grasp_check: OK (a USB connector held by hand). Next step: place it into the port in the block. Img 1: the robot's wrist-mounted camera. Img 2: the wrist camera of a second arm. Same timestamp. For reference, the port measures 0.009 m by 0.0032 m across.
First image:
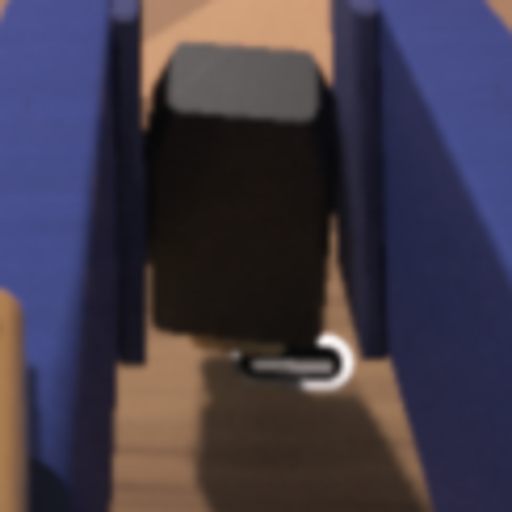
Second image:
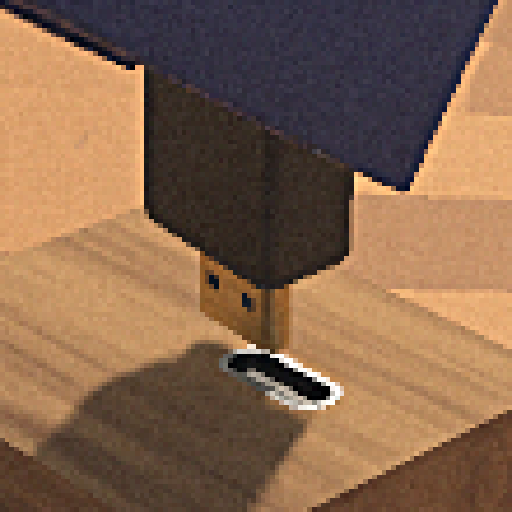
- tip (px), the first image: (237, 339)
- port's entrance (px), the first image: (291, 361)
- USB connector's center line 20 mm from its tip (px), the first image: (240, 209)
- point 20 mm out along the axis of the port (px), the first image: (280, 228)
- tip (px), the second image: (244, 327)
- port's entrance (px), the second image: (279, 378)
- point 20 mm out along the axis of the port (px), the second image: (276, 102)
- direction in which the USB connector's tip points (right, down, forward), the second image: [-0.07, 0.90, 0.42]
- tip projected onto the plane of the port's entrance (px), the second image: (244, 351)
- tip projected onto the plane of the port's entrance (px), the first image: (239, 350)
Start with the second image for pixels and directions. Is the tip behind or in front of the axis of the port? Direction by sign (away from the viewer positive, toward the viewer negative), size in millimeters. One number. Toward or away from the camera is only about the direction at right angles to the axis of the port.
3.9
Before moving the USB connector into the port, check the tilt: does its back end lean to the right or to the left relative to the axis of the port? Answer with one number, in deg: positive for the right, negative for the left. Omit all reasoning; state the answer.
2
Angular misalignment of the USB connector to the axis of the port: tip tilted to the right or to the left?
left
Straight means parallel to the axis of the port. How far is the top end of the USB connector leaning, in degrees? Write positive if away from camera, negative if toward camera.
-4°
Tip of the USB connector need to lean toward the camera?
Yes
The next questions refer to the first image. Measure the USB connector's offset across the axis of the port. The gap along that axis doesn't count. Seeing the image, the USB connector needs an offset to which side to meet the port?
The right
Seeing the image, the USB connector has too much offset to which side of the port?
The left
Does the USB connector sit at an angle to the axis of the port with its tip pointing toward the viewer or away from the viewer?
away
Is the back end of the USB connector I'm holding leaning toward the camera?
Yes.
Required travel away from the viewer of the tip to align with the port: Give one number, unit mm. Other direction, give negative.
-1.3
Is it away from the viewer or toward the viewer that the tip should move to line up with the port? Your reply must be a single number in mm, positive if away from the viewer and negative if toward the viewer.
-1.3
